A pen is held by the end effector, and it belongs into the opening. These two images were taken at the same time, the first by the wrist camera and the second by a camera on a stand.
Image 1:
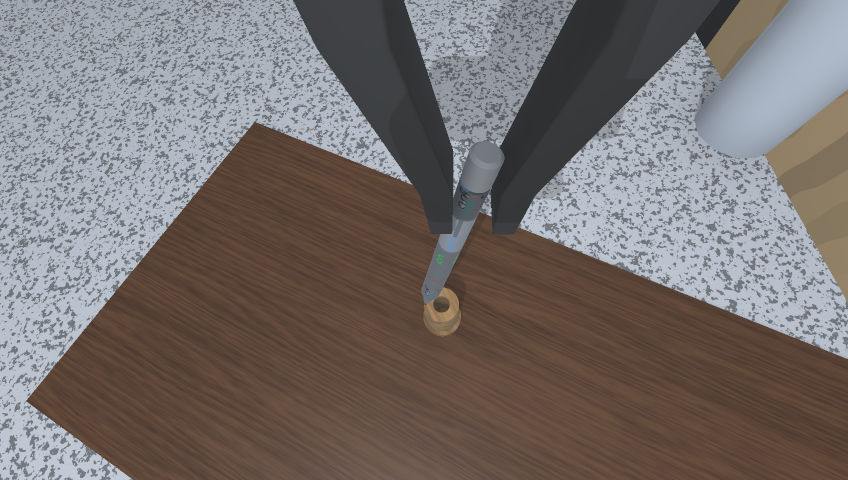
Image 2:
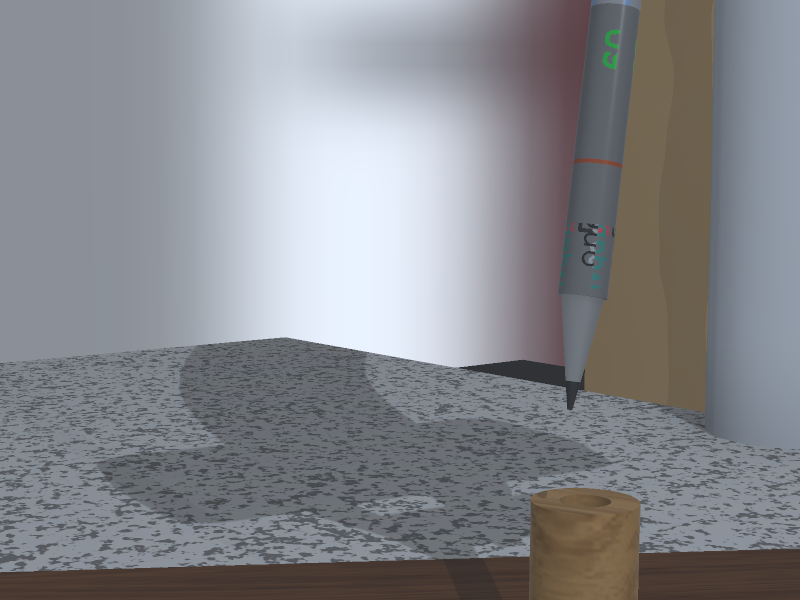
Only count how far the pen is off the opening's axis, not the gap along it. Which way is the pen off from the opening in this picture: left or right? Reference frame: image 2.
left
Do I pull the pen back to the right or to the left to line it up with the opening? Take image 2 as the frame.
right
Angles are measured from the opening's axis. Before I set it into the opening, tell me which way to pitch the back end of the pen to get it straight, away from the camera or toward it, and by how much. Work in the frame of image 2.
Toward the camera by 10°
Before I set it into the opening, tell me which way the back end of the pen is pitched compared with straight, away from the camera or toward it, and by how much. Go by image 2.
Away from the camera by 10°
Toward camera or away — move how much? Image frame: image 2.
9 mm away from the camera.
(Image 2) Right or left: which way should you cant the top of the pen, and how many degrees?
Left, 5 degrees
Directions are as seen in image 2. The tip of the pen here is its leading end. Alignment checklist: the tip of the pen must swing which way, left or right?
right
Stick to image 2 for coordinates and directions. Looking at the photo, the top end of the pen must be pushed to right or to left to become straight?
left
